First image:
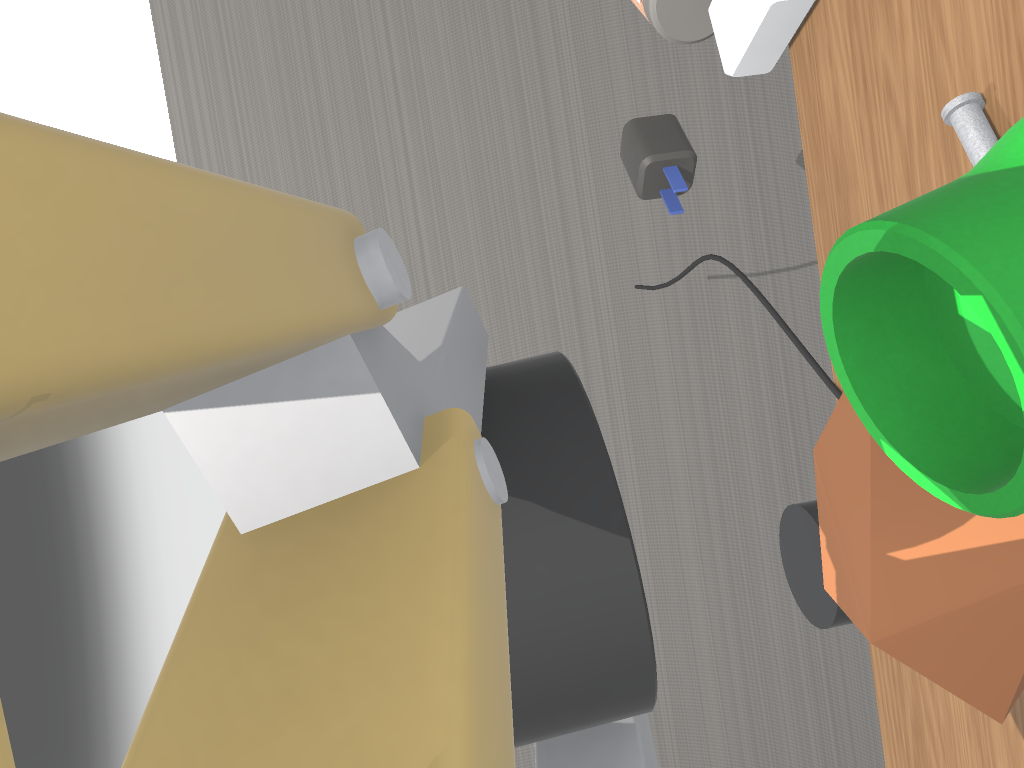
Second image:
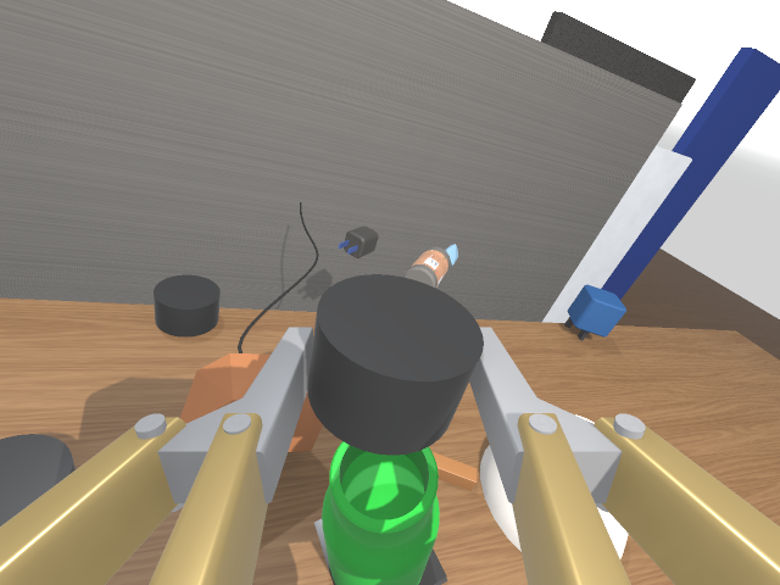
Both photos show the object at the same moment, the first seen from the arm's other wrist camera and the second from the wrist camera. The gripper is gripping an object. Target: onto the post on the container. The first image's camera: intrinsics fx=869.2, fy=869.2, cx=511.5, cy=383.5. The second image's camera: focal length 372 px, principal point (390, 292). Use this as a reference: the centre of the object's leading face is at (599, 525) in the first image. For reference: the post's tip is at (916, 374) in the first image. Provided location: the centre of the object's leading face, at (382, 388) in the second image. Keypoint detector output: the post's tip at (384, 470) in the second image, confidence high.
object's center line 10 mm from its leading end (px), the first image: (514, 546)
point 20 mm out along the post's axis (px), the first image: (766, 447)
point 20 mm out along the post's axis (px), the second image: (386, 440)
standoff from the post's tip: 40.0 mm
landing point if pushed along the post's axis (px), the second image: (378, 458)
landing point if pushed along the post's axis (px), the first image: (895, 381)
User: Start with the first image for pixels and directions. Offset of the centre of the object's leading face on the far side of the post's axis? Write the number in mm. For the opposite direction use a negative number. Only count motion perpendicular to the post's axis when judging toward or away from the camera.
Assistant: 4.8
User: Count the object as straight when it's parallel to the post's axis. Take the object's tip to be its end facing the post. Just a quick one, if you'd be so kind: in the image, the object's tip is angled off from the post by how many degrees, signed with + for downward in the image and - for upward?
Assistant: +11.8°
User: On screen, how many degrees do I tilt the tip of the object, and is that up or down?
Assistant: 11.8°, up
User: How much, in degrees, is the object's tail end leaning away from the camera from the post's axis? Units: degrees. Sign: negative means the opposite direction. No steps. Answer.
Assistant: 1.4
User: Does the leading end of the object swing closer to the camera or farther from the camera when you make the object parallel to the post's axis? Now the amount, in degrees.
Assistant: farther, 1.4 degrees
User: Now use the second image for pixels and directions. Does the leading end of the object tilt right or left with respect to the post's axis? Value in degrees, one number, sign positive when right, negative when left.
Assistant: -8.8
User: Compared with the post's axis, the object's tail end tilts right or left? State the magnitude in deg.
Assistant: right, 8.8 degrees
